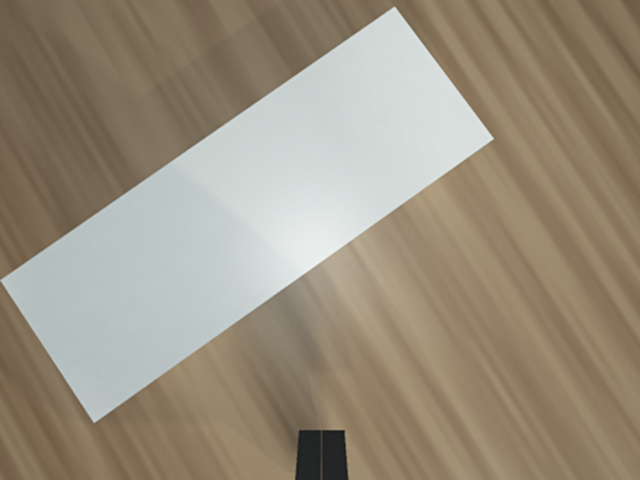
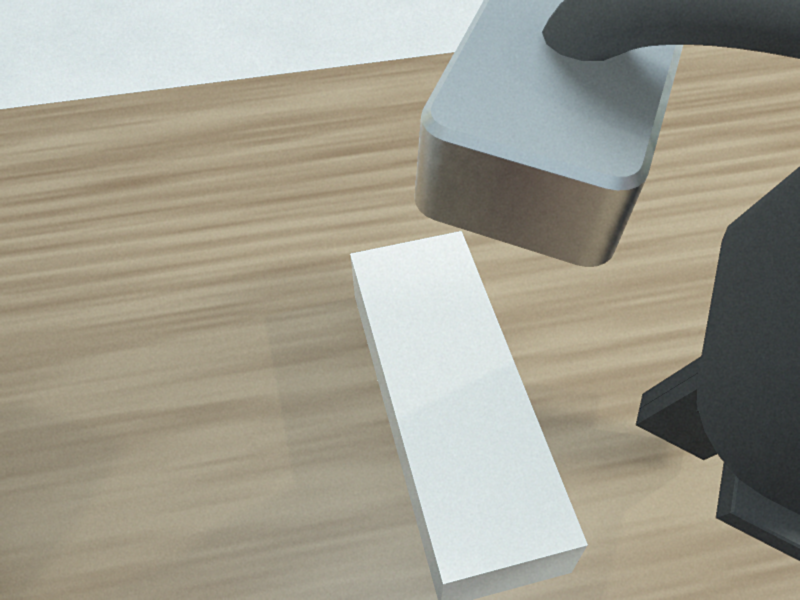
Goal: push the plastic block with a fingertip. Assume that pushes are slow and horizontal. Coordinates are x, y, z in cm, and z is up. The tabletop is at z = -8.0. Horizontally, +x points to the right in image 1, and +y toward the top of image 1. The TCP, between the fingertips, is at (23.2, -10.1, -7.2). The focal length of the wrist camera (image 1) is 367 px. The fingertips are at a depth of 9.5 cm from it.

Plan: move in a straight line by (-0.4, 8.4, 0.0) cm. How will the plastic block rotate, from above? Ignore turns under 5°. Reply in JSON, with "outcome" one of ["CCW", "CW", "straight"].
{"outcome": "CCW"}

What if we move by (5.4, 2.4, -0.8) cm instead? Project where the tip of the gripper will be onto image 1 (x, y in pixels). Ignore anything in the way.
(512, 361)
